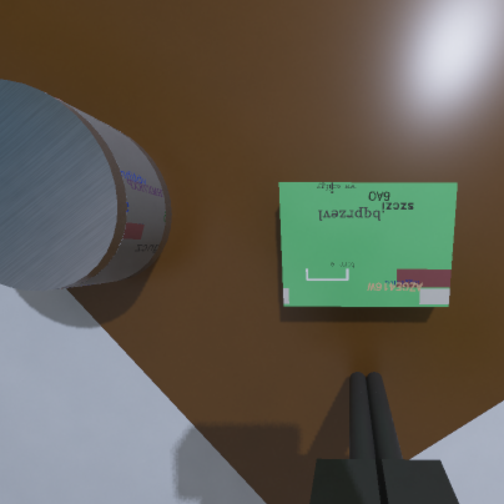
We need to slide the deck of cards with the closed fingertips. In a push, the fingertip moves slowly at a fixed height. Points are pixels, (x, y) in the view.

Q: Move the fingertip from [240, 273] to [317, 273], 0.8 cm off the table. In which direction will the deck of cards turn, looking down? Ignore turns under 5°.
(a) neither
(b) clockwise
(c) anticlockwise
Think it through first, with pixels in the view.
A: In the view, it goes mostly right.
The center of mass is at [365, 247].
The push's line passes below the center of mass.
Pushing right, below the center of mass, turns it counterclockwise.
Answer: c
